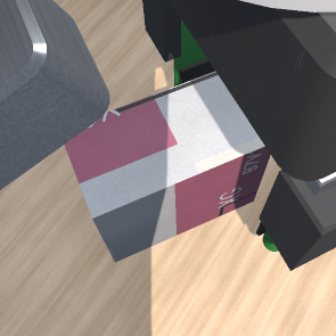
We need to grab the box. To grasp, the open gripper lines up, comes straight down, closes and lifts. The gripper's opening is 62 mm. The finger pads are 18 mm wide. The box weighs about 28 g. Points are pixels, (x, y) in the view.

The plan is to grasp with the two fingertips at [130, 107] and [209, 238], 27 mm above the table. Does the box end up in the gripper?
Yes.
